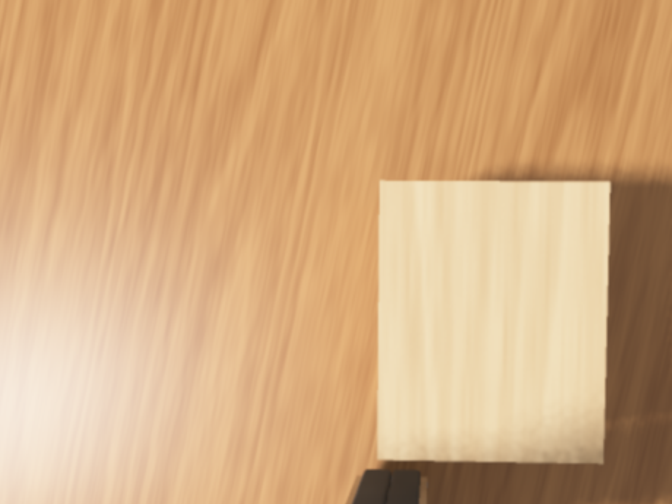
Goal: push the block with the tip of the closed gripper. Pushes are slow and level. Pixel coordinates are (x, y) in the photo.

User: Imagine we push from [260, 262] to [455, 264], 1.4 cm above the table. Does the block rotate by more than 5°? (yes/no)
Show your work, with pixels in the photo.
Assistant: In the photo, it goes mostly right.
The center of mass is at [484, 318].
The push's line passes above the center of mass.
Pushing right, above the center of mass, turns it clockwise.
Answer: yes
